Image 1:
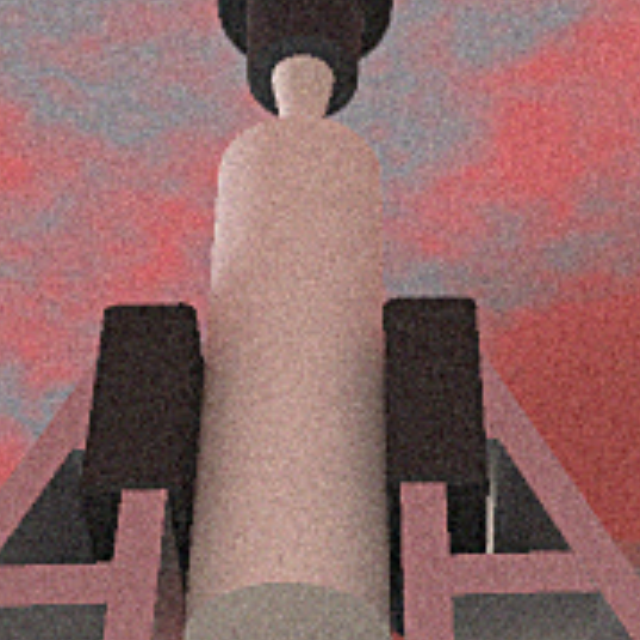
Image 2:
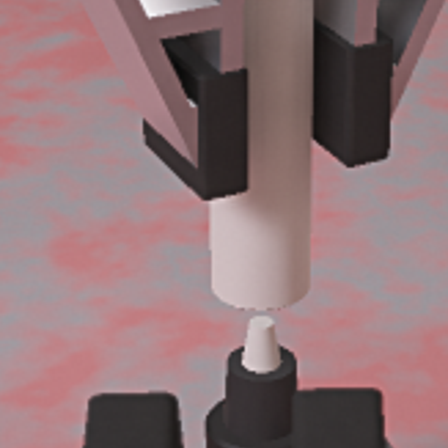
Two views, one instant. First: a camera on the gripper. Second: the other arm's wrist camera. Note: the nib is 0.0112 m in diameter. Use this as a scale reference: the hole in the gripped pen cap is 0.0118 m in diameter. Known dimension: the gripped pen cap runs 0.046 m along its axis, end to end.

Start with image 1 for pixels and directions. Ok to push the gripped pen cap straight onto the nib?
Yes. It's lined up and straight, so push it straight on.
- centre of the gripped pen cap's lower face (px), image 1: (300, 174)
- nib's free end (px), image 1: (301, 128)
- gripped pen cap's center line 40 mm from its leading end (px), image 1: (289, 571)
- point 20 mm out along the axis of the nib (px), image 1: (297, 295)
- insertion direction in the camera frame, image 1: [-0.02, -0.69, 0.72]
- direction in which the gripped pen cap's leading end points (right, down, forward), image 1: [-0.02, -0.69, 0.72]
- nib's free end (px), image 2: (261, 322)
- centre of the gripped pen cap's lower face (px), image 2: (261, 286)
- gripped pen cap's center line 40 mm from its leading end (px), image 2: (259, 16)
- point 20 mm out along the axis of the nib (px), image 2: (260, 196)
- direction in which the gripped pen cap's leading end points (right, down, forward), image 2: [-0.02, 0.86, 0.51]
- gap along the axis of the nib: 6 mm
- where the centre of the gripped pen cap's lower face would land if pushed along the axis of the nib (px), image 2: (261, 322)
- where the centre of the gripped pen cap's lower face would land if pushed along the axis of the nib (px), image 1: (301, 128)
